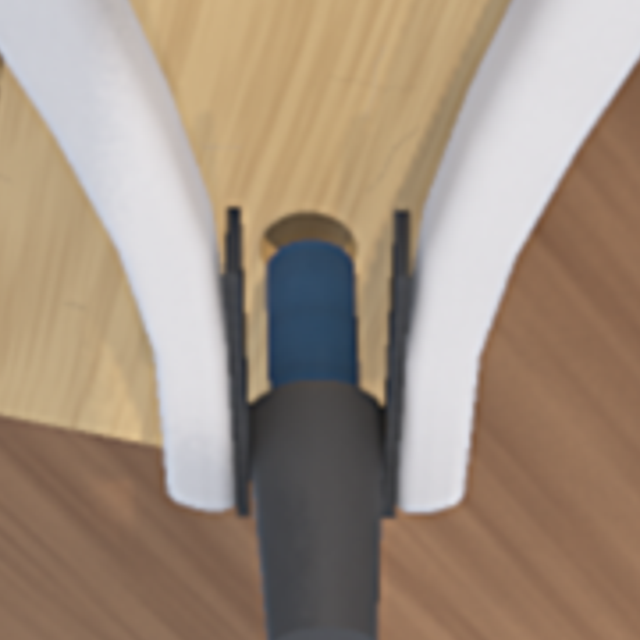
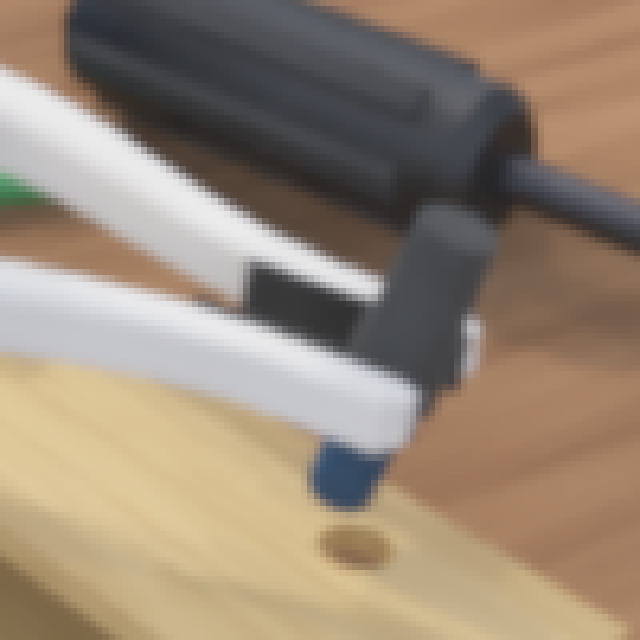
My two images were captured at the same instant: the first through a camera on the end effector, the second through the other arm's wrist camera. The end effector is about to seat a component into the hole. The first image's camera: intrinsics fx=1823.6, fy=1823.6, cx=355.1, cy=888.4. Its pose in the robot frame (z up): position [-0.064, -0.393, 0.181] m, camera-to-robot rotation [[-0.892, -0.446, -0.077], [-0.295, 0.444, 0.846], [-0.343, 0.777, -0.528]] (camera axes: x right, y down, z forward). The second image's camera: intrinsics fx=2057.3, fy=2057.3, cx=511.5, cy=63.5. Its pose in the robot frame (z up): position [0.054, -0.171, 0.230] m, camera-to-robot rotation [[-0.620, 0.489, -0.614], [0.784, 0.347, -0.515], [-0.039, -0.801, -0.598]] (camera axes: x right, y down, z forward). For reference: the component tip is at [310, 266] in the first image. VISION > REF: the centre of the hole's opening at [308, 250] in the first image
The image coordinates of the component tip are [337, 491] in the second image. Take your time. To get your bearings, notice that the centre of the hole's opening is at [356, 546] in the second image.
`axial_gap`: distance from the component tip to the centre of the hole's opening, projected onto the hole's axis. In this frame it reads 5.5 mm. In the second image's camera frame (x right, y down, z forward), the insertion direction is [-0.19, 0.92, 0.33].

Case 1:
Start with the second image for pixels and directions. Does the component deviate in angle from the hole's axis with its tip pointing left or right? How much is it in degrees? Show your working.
Tip at [337, 491]
30 mm back along its center line: [442, 266]
If it were straight, that would be at [384, 245]
The difference has a component of 61.0 px right
At about 9.63 px/mm, that's 61.0 / 9.63 = 6.3 mm
Its tail end leans asin(6.3 / 30) = 12° that way, so its tip points left
Answer: 12 deg left
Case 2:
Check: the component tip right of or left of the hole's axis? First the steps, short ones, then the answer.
Tip at [337, 491], hole at [356, 546]
Gap along the axis ≈ 5.5 mm
Pushed straight in, it lands at [329, 534]
Its miss has a component of 28.8 px left
Scale that way ≈ 9.14 px/mm
Offset = 28.8 / 9.14 = 3.2 mm
Answer: left
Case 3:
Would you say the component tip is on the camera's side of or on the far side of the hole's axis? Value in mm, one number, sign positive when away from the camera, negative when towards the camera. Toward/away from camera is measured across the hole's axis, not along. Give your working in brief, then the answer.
The second image: tip at [337, 491], hole at [356, 546]
The first image: tip at [310, 266], hole at [308, 250]
Let g be the gap along the axis, d the offset away from the second image's camera, and s the offset to the right in the second image
s ≈ -3.2 mm
In the second image it looks 5.3 mm out along the axis: 0.84 g + 0.55 d = 5.3
In the first image it looks 0.2 mm across the axis (right is positive): 0.94 d + 0.34 s = 0.2
Solving: g = 5.4 mm, d = 1.4 mm
Answer: +1.4
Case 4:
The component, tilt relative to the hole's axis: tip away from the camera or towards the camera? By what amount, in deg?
2 deg away
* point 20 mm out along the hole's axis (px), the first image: [306, 426]
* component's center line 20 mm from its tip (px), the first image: [317, 480]
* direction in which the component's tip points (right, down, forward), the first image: [-0.04, -0.96, 0.26]
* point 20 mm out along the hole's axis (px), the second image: [387, 386]
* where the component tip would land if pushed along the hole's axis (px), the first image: [310, 219]
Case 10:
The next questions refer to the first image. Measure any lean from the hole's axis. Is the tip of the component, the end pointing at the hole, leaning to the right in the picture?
No
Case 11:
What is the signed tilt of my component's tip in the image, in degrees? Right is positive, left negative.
-2°
